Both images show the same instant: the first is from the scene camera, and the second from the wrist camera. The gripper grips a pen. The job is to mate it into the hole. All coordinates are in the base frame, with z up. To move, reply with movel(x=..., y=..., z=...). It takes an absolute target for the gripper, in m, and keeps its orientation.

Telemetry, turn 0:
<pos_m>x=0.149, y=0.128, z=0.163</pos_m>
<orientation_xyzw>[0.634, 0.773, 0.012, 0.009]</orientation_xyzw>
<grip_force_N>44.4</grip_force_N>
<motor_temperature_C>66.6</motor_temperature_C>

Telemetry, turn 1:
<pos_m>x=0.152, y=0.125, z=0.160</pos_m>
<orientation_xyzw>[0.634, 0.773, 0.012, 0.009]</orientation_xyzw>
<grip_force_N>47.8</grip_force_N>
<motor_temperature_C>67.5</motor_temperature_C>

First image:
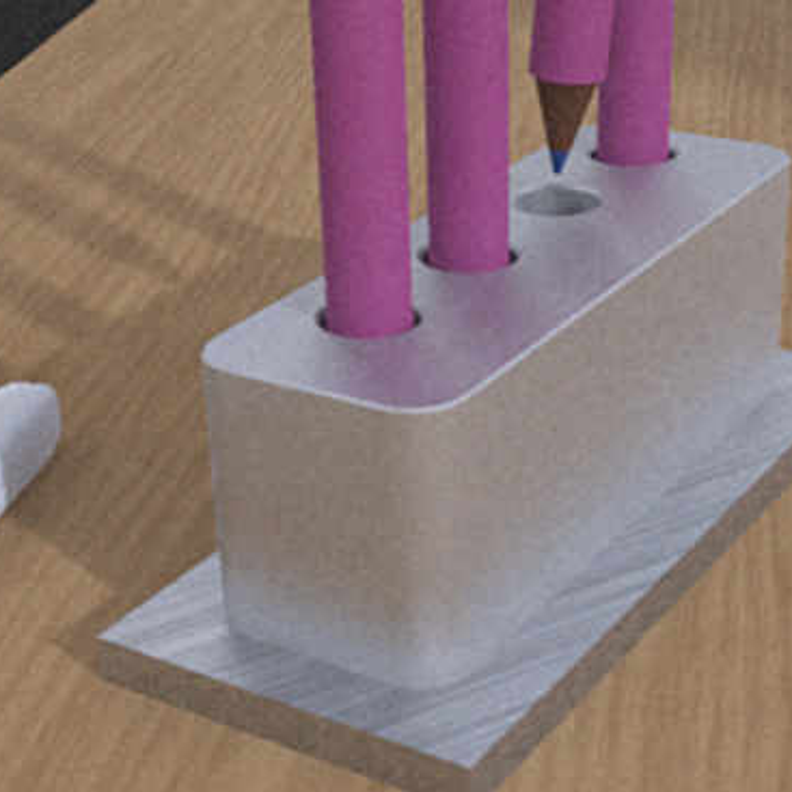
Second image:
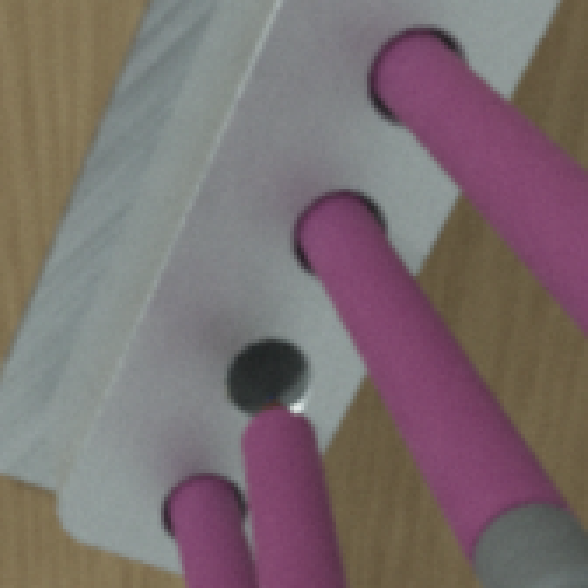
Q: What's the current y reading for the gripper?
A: 0.125

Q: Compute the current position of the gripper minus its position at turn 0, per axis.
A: x=0.003, y=-0.003, z=-0.003

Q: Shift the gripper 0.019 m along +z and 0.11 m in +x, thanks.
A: movel(x=0.262, y=0.125, z=0.179)

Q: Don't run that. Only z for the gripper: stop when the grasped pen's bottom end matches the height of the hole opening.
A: movel(x=0.152, y=0.125, z=0.157)
